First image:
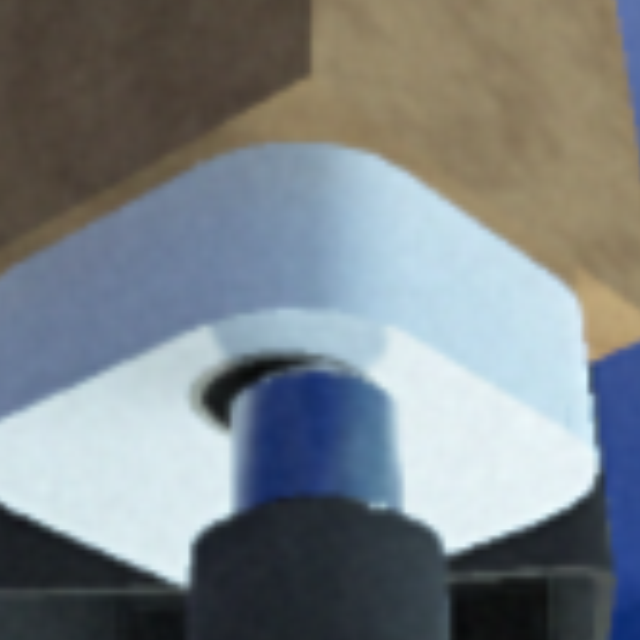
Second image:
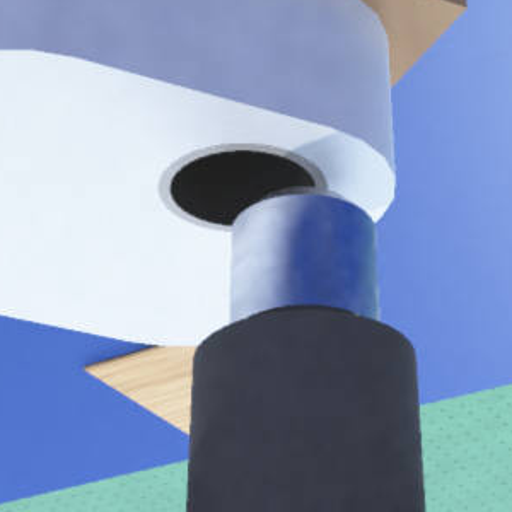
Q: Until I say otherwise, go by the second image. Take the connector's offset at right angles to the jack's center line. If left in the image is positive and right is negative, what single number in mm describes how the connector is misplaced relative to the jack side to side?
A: -5.4 mm

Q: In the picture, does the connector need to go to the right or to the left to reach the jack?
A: It needs to go to the left.

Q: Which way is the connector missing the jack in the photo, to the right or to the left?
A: It's missing it to the right.
